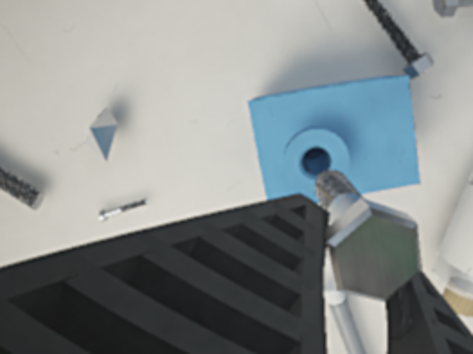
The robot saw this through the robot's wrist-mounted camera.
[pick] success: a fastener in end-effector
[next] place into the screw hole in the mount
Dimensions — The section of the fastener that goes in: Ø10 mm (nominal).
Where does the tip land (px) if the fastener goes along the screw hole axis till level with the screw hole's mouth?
(322, 163)
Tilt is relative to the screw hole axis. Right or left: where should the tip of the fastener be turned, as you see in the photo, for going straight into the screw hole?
right
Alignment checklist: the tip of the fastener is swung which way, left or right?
left
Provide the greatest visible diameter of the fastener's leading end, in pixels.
34 px
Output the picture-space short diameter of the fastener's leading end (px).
32 px
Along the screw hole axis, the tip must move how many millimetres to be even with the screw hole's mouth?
Unclear when looking along the axis: roughly 29 to 46 mm. A look from the side would help.
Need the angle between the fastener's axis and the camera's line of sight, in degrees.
15 degrees
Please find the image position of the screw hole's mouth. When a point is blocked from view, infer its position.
(316, 162)
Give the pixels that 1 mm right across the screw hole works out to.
2.8
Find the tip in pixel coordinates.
(330, 185)
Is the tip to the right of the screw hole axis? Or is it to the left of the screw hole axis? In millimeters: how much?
Right, 1.9 mm
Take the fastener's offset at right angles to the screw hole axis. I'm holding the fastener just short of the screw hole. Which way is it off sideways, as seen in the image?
Right.
